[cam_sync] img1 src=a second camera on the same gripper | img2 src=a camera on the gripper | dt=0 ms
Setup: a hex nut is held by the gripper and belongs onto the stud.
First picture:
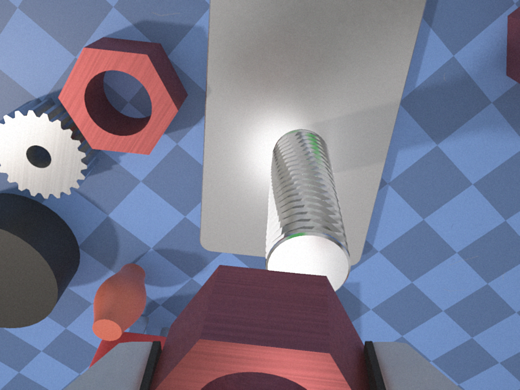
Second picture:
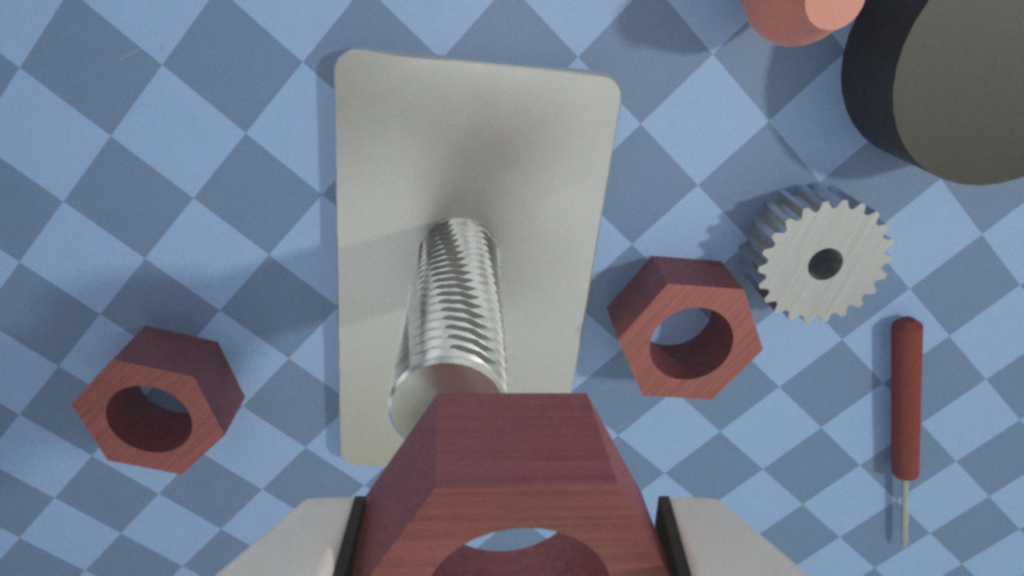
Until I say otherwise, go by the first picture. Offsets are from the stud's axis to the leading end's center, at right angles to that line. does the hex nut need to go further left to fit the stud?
no
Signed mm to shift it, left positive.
-8.6 mm
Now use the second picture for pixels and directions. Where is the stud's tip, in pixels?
(448, 410)
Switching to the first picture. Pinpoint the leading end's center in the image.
(267, 334)
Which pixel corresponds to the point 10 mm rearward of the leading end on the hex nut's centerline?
(262, 378)
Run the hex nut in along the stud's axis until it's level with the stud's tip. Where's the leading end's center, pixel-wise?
(270, 270)
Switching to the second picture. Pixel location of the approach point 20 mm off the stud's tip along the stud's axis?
(441, 502)
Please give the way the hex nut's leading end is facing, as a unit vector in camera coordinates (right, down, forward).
[-0.09, -0.42, 0.90]
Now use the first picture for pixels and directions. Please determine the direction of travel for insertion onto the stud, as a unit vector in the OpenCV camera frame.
[0.04, -0.49, 0.87]
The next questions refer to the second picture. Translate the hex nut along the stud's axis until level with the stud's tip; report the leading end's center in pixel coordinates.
(501, 405)
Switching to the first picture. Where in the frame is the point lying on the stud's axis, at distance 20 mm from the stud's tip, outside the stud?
(312, 335)
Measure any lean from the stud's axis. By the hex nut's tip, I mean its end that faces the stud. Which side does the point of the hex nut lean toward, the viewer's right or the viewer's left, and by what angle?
The viewer's right, 3°
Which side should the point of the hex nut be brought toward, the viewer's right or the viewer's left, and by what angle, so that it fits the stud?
The viewer's left, 3°
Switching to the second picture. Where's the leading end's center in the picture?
(505, 492)
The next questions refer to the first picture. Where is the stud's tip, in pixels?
(308, 268)
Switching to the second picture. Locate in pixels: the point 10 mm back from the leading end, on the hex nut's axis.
(512, 550)
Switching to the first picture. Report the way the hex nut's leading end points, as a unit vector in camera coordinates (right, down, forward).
[0.09, -0.51, 0.86]
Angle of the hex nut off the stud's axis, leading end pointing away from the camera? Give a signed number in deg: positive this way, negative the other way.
-1
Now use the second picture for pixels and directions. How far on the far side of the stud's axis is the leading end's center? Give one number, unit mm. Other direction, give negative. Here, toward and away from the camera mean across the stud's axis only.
-1.0
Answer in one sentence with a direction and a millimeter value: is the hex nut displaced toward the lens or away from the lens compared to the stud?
It is displaced 1.0 mm toward the lens.
